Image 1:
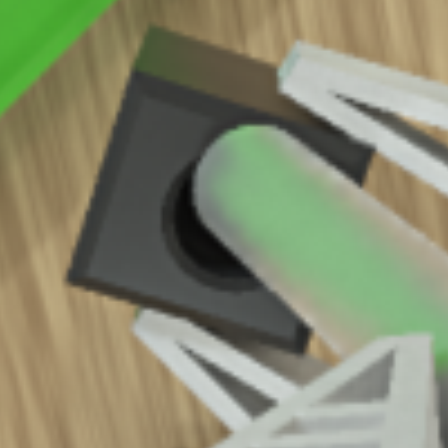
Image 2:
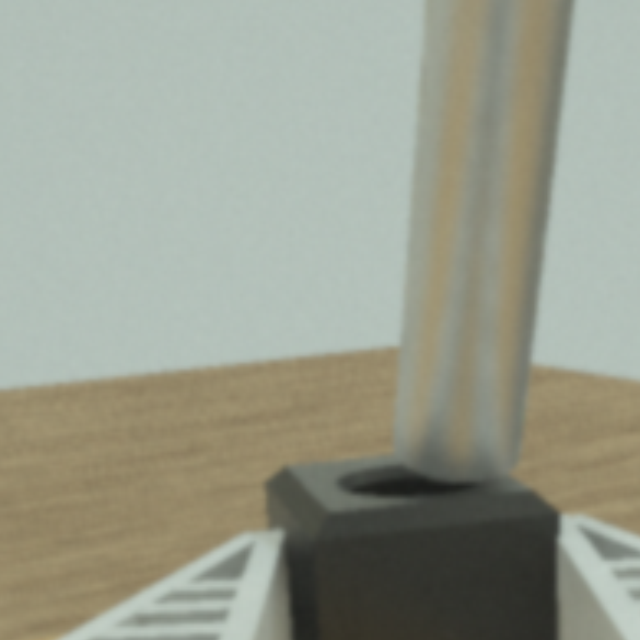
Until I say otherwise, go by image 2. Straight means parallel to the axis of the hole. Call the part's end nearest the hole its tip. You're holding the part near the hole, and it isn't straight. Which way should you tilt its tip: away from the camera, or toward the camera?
toward
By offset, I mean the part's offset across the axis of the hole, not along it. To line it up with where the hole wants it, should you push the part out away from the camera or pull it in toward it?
Pull in
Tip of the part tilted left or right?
Left
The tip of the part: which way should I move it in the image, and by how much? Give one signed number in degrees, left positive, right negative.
-6.6°
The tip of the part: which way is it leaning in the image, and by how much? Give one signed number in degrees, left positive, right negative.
6.6°
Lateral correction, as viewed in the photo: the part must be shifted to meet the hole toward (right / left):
Left
